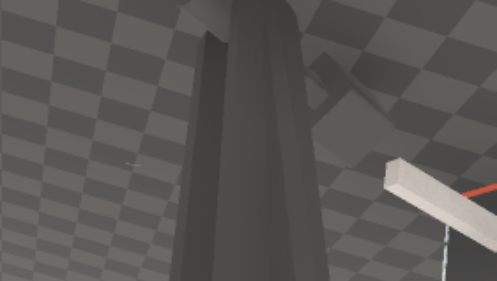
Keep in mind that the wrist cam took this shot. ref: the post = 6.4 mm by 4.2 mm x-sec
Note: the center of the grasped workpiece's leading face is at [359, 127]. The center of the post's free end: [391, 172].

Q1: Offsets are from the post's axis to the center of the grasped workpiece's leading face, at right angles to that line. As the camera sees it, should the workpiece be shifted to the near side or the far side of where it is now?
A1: the near side
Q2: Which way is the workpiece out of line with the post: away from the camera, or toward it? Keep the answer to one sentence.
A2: It is out of line away from the camera.
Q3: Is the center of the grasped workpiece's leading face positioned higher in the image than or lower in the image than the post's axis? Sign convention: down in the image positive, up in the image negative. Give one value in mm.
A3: -5.0
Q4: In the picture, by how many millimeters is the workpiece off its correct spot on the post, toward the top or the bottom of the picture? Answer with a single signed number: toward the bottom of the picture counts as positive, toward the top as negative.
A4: -5.0 mm
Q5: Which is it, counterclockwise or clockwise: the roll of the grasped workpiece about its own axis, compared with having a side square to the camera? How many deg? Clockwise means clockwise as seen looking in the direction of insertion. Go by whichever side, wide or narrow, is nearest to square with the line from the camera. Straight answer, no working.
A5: Clockwise, 11°
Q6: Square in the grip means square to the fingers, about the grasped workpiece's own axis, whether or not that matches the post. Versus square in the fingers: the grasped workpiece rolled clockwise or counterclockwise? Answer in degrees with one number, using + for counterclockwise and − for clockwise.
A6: 16
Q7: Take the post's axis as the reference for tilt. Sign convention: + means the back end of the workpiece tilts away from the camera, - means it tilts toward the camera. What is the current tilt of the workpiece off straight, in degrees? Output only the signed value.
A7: -7
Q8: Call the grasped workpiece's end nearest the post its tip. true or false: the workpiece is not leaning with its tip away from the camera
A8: false
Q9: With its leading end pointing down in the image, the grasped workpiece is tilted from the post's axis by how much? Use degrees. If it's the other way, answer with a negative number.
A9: 6
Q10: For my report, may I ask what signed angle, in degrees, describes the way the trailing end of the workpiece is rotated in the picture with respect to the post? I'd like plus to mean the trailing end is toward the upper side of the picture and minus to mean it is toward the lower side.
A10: +6°
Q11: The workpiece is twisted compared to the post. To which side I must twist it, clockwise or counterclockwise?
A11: Clockwise
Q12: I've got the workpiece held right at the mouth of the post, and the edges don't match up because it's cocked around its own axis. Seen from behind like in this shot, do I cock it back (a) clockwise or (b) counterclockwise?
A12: a
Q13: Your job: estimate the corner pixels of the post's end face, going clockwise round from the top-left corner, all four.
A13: [386, 162], [400, 157], [397, 183], [383, 187]
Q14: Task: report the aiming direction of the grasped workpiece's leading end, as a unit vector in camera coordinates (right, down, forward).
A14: [0.67, 0.55, 0.51]
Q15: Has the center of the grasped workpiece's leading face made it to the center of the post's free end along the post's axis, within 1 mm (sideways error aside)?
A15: No
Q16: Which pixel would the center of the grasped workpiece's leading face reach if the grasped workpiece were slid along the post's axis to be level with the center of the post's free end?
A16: [393, 148]
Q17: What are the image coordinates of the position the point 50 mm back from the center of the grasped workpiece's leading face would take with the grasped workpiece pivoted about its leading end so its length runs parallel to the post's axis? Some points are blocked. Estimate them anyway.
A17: [179, 18]
